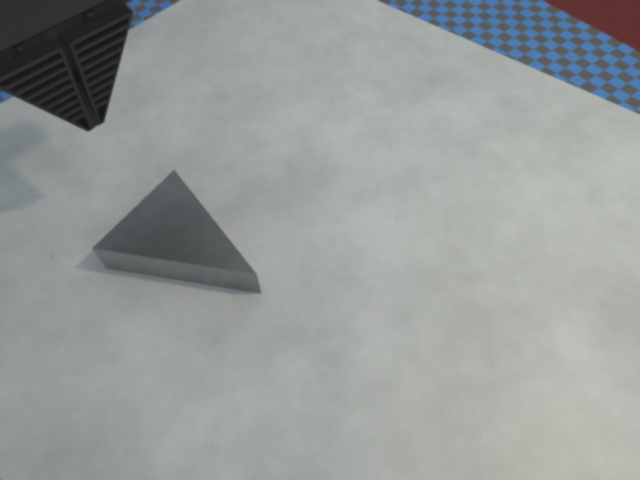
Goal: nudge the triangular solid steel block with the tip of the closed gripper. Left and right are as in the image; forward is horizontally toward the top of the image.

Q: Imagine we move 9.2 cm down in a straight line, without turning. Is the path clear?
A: No.
